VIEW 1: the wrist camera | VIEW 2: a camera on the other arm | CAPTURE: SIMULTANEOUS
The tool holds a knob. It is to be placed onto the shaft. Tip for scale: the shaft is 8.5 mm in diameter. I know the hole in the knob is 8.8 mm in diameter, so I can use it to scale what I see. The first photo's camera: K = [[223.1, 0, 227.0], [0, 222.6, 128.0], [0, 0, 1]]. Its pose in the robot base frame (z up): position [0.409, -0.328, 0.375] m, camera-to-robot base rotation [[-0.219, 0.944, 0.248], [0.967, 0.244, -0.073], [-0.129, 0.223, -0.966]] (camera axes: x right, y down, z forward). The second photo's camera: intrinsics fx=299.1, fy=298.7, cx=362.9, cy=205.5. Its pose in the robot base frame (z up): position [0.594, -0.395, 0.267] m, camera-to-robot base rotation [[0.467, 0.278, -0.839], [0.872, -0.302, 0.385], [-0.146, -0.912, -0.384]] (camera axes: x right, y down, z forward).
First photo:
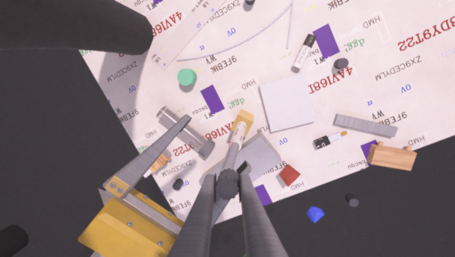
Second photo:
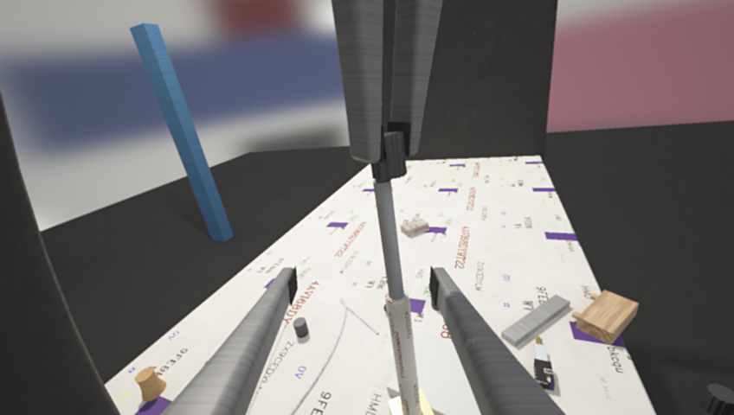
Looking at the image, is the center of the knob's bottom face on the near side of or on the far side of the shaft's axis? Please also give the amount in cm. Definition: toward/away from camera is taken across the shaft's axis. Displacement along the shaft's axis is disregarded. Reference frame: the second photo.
0.12 cm to the near side
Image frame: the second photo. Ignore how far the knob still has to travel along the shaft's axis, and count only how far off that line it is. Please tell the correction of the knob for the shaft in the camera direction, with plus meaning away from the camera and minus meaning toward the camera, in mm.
+1.2 mm
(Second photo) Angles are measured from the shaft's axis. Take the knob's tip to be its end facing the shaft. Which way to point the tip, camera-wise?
Away from the camera.
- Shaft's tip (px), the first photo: [226, 172]
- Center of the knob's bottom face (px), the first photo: [228, 178]
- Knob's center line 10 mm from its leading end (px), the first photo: [227, 184]
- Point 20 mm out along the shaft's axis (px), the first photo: [222, 185]
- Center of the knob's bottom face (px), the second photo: [389, 175]
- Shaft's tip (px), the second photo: [381, 180]
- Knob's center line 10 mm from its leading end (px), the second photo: [387, 153]
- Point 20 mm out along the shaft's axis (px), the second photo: [376, 136]
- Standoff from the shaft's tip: 0.20 cm
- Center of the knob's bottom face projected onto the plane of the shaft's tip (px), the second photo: [390, 180]
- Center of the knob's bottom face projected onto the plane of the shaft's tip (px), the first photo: [229, 177]
